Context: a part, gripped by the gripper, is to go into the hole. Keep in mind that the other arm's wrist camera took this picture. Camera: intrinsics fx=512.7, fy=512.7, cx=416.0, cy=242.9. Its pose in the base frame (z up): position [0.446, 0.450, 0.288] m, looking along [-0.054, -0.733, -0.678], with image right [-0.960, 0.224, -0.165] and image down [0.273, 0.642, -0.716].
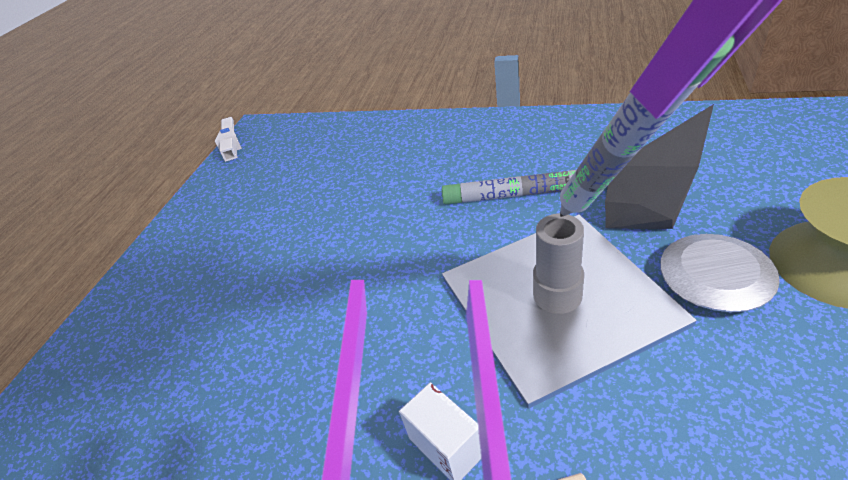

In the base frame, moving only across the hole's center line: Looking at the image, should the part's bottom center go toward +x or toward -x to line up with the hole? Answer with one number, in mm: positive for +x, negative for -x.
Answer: 3.6
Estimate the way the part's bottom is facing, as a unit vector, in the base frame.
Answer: [0.02, -0.52, -0.85]
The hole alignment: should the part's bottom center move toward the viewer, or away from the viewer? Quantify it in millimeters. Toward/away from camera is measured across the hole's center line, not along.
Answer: 7.2 mm toward
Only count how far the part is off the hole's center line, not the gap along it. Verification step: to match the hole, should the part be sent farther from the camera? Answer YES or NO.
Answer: NO
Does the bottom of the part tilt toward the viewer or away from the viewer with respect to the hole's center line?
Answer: away
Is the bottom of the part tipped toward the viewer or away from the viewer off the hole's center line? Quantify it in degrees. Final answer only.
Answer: 28.6° away
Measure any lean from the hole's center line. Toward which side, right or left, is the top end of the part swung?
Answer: right
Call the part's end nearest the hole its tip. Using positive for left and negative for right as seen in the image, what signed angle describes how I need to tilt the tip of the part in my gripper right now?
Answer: -14.0°
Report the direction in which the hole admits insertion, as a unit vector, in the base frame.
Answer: [0.00, 0.00, -1.00]
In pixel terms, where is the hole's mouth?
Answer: [559, 228]
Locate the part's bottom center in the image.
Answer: [561, 215]
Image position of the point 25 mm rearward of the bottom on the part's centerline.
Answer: [574, 199]
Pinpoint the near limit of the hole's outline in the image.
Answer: [559, 238]
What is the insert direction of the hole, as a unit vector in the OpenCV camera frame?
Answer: [0.17, 0.72, 0.68]
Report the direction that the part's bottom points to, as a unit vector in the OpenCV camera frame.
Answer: [0.01, 0.28, 0.96]
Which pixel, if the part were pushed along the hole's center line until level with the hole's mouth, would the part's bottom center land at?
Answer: [561, 219]
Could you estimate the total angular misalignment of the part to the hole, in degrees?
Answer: 31.6
